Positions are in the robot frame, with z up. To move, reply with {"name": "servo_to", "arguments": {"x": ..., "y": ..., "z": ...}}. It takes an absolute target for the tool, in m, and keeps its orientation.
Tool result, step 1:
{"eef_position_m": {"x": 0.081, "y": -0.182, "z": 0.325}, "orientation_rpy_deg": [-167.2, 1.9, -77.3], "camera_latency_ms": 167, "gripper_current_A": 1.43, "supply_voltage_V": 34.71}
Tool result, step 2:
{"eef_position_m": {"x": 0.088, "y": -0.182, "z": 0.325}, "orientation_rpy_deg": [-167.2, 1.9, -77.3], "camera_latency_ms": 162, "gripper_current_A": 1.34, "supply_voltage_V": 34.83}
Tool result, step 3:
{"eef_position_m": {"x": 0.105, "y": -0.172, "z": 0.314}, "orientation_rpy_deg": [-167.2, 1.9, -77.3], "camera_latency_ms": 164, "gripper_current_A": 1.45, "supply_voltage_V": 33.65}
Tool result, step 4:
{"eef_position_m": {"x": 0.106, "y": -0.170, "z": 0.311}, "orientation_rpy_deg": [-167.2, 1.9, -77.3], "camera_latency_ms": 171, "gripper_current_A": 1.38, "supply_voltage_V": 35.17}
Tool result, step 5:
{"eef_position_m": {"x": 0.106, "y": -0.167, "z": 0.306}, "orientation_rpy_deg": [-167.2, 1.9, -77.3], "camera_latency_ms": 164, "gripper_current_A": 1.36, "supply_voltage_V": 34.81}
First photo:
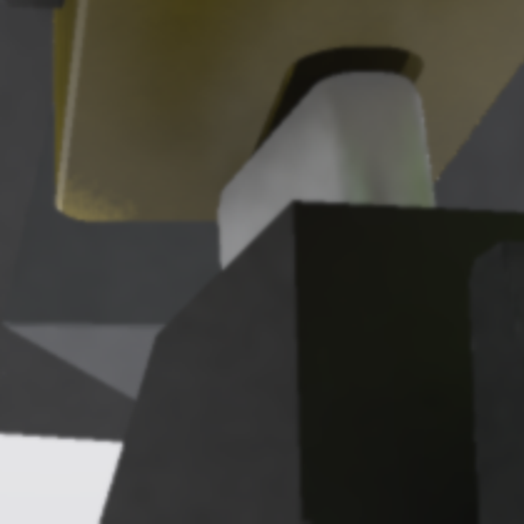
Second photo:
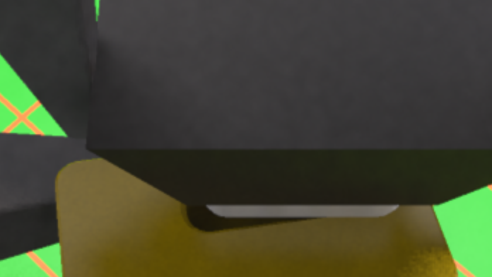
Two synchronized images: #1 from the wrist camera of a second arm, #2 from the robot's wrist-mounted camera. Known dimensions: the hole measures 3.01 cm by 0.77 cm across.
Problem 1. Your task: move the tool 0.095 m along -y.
{"name": "servo_to", "arguments": {"x": 0.106, "y": -0.262, "z": 0.306}}
